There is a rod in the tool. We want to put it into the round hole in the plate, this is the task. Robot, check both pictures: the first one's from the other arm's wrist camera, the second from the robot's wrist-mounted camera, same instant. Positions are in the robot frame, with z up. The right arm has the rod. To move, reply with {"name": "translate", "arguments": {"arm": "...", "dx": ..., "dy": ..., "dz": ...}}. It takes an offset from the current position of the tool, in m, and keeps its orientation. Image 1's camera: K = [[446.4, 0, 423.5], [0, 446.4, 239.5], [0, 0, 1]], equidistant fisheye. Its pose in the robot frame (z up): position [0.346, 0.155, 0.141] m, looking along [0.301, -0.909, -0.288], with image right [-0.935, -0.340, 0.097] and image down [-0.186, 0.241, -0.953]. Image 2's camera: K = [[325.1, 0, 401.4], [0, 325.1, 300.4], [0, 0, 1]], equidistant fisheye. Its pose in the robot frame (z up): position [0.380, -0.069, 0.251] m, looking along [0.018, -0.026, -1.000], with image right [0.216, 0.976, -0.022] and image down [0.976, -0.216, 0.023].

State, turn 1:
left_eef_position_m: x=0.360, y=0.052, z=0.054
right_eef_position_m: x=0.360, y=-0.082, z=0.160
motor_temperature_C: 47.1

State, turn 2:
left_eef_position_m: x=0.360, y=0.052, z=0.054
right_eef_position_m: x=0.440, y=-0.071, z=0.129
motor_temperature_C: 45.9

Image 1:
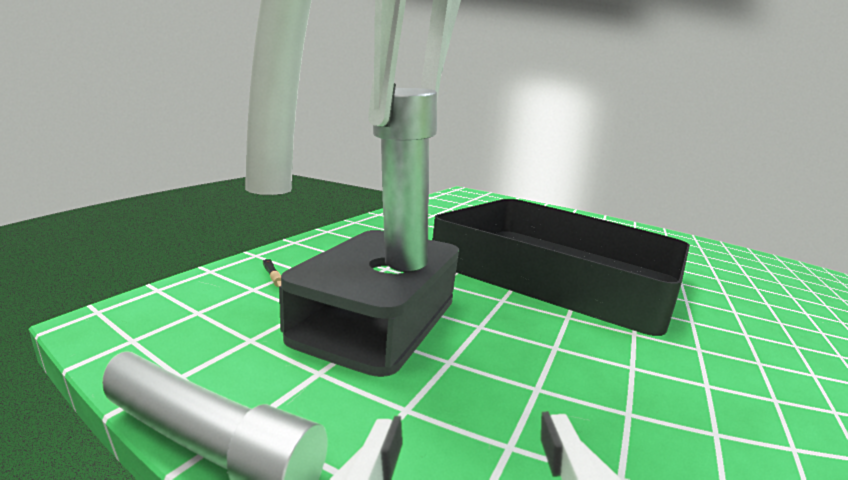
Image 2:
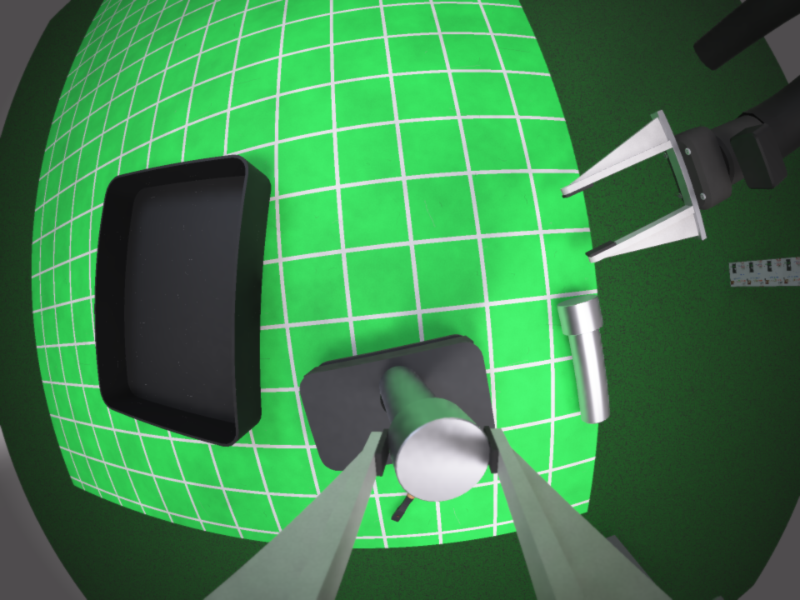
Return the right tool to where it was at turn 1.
{"name": "translate", "arguments": {"arm": "right", "dx": -0.080, "dy": -0.011, "dz": 0.031}}
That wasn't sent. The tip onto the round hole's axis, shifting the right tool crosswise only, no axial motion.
{"name": "translate", "arguments": {"arm": "right", "dx": 0.011, "dy": -0.001, "dz": 0.000}}
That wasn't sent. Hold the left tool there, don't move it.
{"name": "translate", "arguments": {"arm": "left", "dx": 0.000, "dy": 0.000, "dz": 0.000}}
